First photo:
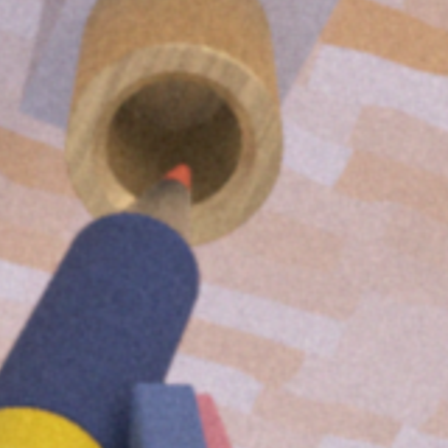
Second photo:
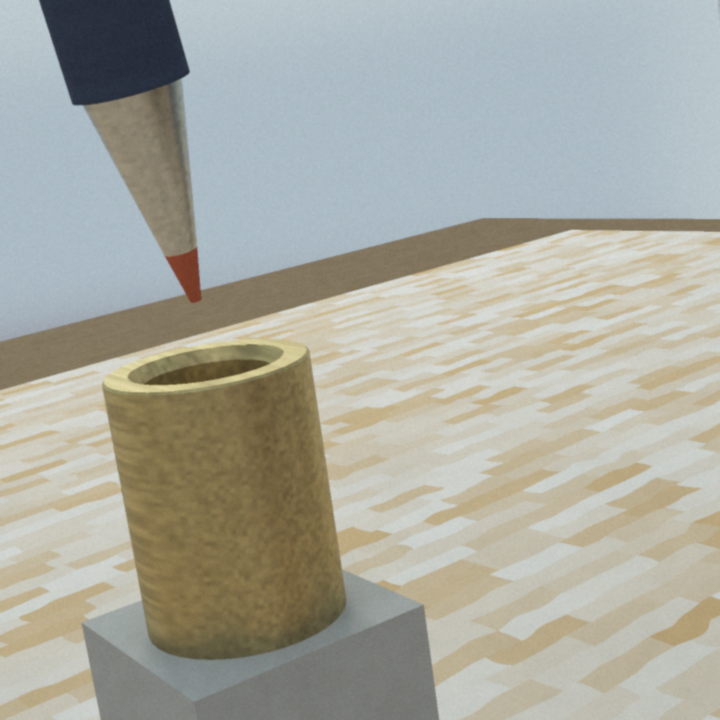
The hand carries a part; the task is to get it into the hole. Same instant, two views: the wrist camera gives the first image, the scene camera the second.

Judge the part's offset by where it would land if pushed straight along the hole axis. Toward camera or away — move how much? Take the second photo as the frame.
2 mm toward the camera.

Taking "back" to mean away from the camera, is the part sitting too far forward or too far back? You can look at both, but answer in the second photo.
too far back

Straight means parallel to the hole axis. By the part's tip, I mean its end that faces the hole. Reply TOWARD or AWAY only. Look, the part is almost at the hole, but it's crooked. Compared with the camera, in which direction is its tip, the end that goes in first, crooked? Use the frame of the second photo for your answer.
AWAY

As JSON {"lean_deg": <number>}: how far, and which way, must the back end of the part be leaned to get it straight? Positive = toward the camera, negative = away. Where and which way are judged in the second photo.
{"lean_deg": -8.0}

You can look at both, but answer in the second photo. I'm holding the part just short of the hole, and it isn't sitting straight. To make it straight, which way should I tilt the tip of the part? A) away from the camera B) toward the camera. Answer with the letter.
B

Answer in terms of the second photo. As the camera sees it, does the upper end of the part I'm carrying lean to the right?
No

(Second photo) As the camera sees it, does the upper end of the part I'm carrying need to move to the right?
Yes
